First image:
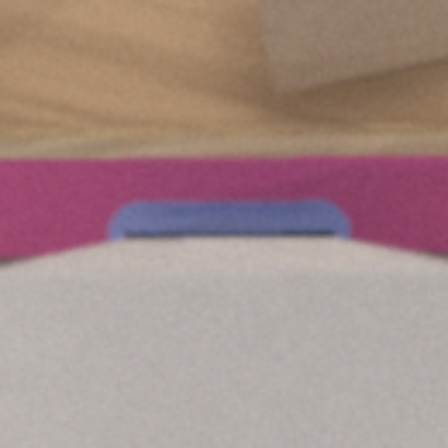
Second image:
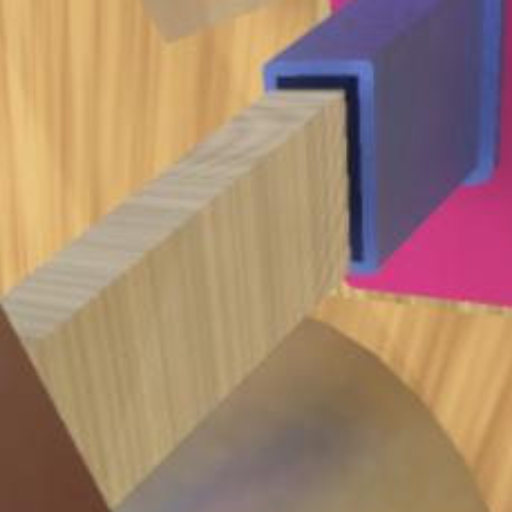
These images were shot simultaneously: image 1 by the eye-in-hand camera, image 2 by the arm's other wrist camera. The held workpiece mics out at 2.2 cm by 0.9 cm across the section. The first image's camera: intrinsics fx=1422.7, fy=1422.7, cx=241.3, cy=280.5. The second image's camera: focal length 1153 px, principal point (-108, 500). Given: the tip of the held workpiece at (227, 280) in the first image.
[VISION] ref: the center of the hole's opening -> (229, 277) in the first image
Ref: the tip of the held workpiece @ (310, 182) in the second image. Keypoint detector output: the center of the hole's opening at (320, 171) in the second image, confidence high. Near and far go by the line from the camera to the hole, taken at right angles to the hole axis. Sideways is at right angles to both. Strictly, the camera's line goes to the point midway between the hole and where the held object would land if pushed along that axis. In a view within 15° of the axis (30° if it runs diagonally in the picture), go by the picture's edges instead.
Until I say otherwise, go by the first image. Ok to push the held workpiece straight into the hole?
Yes. It's lined up and straight, so push it straight in.
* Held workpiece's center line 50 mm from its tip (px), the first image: (228, 312)
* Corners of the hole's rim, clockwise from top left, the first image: (123, 233), (334, 231), (335, 322), (124, 324)
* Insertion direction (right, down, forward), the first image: [-0.01, -0.05, 1.00]
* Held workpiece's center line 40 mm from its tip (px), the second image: (121, 349)
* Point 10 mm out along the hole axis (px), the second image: (279, 207)
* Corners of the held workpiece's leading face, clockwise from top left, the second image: (269, 89), (345, 90), (350, 271), (280, 263)
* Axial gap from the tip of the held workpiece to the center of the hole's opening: 2.8 mm
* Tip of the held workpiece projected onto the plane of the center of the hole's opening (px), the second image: (321, 172)
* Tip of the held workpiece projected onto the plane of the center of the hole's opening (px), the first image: (227, 279)
